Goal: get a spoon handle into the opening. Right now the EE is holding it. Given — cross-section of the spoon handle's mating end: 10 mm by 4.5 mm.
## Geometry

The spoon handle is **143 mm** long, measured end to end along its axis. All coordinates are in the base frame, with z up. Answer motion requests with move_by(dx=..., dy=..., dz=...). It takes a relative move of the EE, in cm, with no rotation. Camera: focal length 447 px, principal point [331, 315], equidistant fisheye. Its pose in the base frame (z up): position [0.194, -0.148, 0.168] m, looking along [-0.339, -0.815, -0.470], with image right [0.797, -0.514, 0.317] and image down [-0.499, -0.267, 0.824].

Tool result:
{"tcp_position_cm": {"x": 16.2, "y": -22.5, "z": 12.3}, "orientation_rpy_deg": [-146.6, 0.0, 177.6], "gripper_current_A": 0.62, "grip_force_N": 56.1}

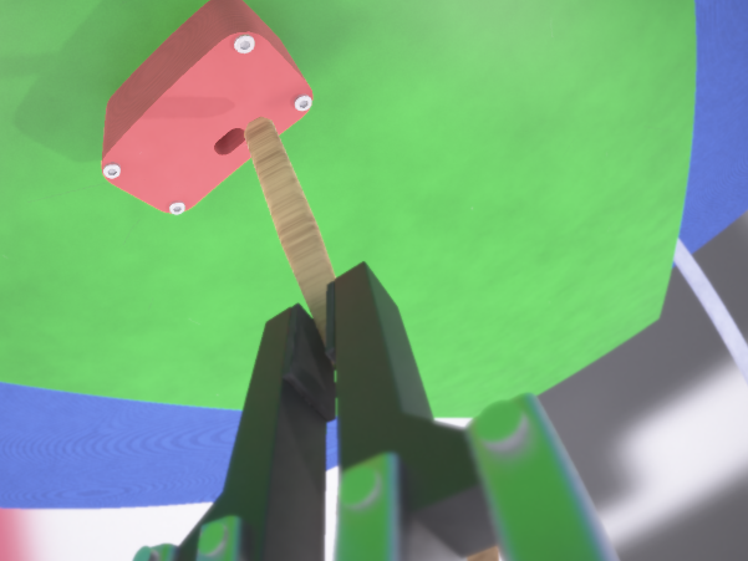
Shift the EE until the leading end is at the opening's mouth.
move_by(dx=-1.4, dy=-0.5, dz=-0.9)
